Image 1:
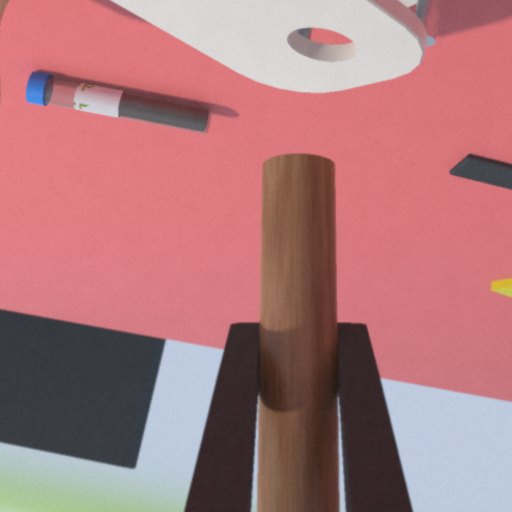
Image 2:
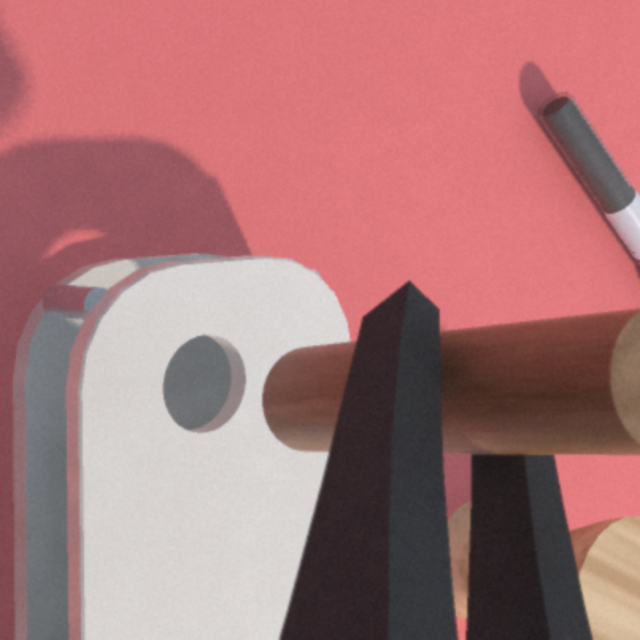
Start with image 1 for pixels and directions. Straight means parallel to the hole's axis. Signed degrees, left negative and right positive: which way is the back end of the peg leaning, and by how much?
+11°
